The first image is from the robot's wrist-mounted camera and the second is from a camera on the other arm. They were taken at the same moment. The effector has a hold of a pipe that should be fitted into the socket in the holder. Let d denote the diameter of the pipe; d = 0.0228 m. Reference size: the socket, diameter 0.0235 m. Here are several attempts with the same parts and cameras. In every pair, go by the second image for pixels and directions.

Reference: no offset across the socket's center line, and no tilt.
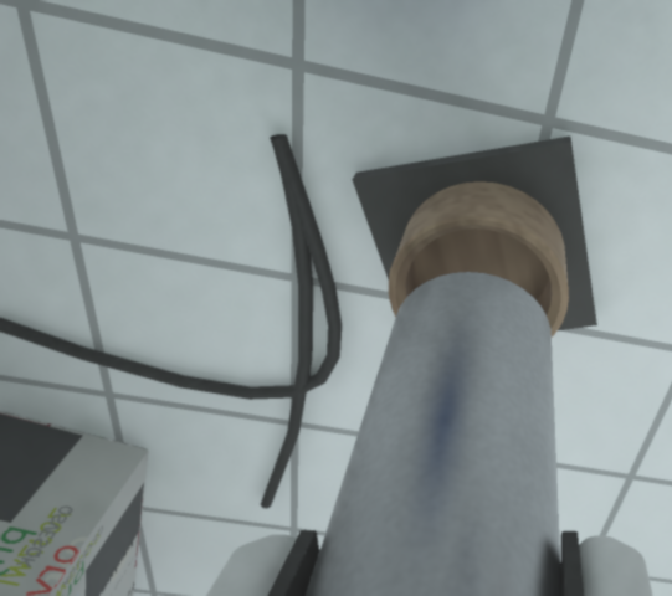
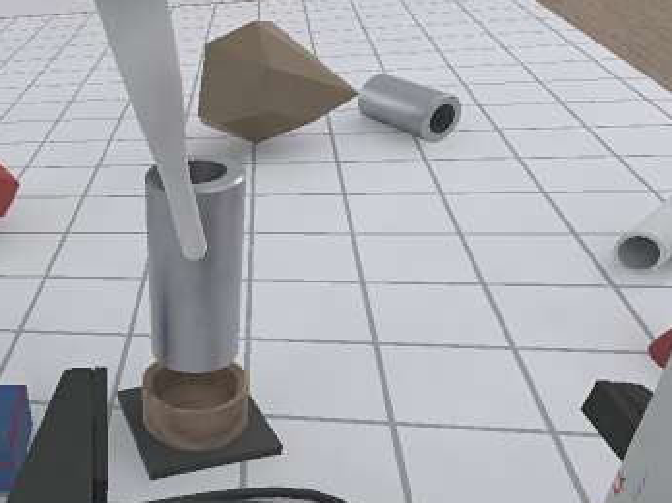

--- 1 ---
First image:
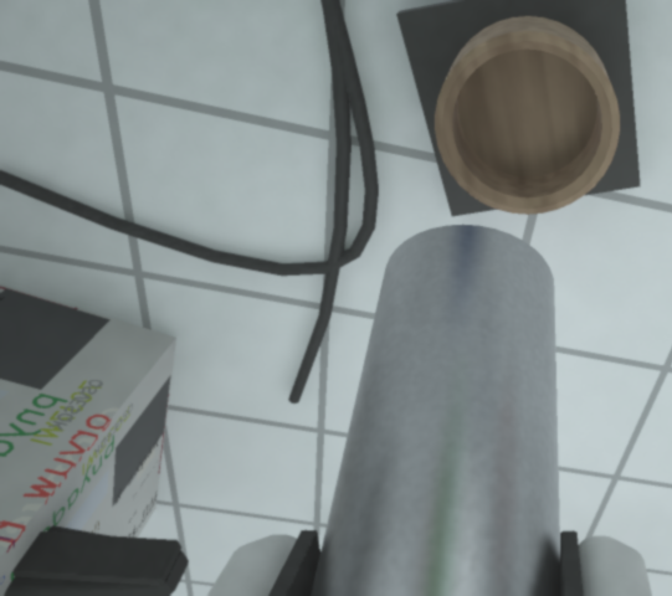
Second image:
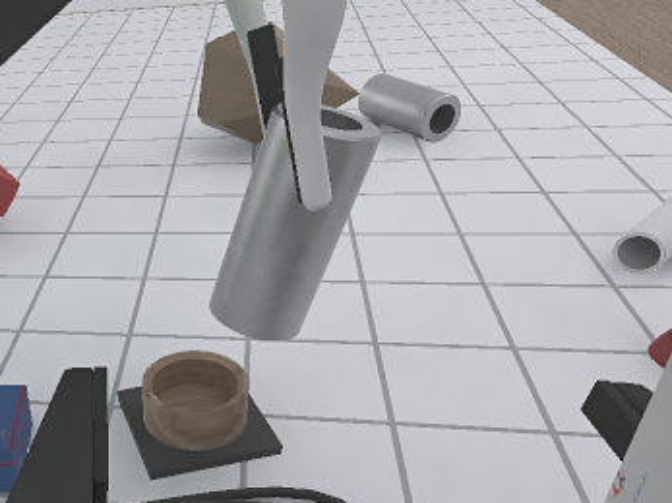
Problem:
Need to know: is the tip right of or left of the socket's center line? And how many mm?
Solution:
Right, 14.6 mm
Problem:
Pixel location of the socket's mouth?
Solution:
[194, 379]
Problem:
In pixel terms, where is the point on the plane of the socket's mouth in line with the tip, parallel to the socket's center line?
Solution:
[250, 392]
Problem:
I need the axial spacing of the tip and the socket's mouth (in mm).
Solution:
24.0 mm

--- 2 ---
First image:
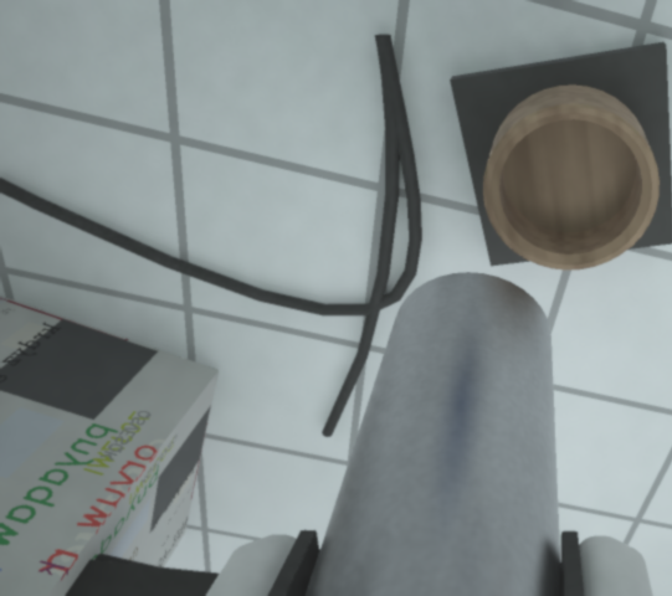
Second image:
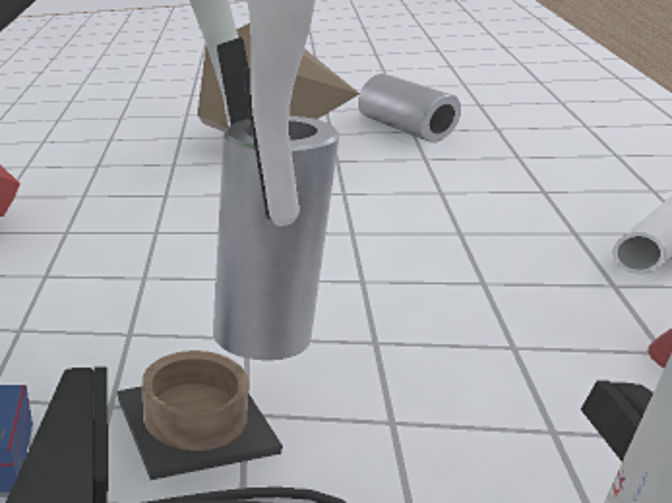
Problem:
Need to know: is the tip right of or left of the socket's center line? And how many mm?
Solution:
Right, 16.2 mm
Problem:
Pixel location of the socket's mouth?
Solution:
[194, 379]
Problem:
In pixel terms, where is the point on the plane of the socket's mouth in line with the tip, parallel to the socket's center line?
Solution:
[256, 407]
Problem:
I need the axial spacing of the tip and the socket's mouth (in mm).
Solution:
22.3 mm
